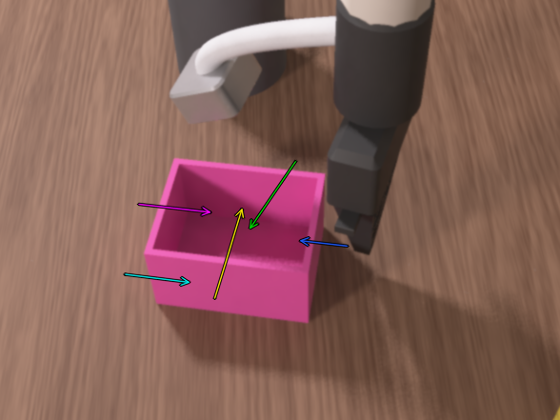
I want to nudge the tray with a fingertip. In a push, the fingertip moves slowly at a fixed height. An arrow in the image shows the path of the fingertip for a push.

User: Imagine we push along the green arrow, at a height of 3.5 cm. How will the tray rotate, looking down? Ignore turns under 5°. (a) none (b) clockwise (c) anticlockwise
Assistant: b
